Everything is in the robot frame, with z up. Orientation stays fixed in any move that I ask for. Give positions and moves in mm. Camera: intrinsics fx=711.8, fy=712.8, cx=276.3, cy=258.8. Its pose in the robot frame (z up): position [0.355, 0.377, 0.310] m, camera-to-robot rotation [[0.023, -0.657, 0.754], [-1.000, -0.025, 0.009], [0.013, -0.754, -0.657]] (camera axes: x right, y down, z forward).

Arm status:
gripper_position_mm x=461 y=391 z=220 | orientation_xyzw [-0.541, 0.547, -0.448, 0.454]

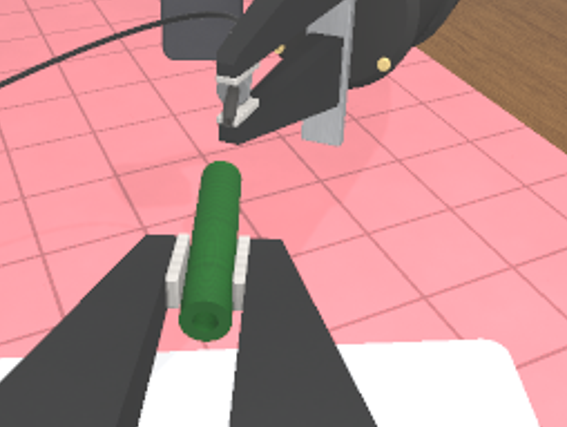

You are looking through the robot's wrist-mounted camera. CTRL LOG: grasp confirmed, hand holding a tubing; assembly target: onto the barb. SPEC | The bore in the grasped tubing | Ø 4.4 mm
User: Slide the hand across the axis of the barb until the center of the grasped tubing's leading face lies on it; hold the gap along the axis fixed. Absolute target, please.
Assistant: x=461 y=392 z=220

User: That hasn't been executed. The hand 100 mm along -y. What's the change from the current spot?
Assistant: x=0 y=-100 z=0
